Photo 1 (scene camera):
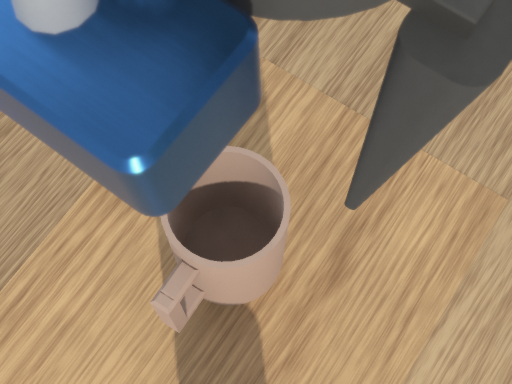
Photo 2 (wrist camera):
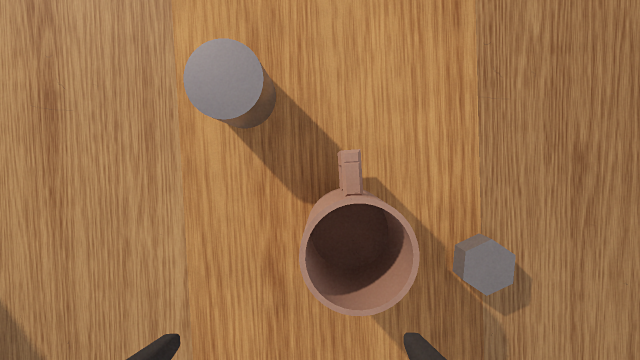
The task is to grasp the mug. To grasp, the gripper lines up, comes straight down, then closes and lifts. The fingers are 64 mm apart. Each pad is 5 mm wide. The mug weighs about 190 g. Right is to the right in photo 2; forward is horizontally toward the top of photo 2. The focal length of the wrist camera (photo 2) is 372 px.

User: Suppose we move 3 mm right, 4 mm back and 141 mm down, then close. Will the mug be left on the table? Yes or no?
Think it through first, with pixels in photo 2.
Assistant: Open fingertips: (267, 245) and (363, 244)
Their height above the table: 54 mm
Way in: clear.
The fingers overlap it by 34 mm from their tips.
Width at the pads: 4 mm
Once gripped, the pads press on it head-on.
Weight: about 190 g
Center of mass: (352, 230), 33 mm horizontally from the middle of where it's gripped
The pads can hold that.
Answer: No

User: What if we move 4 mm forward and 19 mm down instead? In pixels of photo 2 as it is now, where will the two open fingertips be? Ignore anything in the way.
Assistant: (201, 304) and (391, 302)

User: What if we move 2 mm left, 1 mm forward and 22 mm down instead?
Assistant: (198, 308) and (383, 307)

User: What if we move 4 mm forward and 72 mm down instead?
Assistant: (238, 261) and (371, 260)

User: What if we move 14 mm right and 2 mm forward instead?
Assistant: (228, 335) and (452, 334)
